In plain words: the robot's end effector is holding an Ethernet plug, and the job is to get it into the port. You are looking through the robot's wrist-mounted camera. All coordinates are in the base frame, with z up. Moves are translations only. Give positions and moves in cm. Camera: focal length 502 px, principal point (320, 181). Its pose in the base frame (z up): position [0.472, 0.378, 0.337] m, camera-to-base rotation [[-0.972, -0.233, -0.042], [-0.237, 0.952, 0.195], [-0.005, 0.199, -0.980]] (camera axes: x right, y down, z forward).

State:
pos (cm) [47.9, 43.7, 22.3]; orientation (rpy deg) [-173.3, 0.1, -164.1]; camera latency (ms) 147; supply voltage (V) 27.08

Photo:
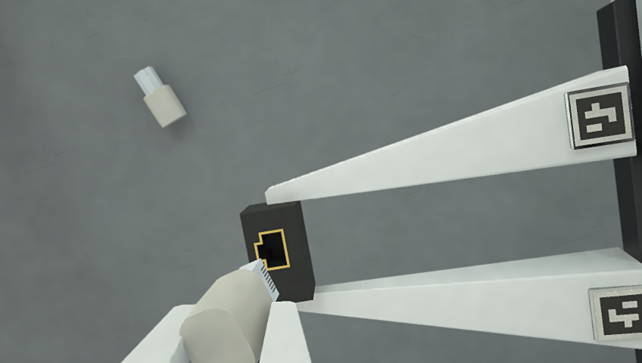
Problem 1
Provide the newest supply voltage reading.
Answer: 27.08 V

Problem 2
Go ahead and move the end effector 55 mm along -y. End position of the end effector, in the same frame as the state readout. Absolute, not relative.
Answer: [47.9, 38.2, 22.3]
